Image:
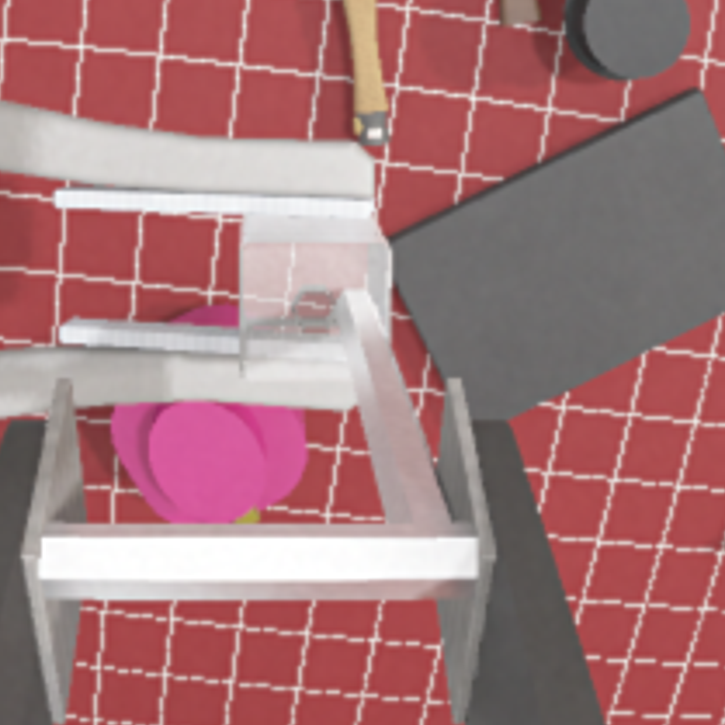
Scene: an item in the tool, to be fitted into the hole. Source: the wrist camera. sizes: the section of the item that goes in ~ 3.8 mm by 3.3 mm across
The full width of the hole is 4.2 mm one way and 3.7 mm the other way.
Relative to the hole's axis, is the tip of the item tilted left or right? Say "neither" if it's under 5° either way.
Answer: neither
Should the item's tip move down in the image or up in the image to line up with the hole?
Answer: down
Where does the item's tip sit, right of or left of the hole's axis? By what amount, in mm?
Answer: 3.4 mm right
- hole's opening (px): [315, 314]
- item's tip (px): [354, 305]
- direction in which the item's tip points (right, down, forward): [0.00, -0.26, 0.96]
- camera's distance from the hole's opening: 11.5 cm
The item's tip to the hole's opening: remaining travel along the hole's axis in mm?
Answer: Unclear when looking along the axis: about 0 to 7 mm. A look from the side would help.
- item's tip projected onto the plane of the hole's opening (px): [353, 303]
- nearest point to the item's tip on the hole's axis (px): [316, 317]
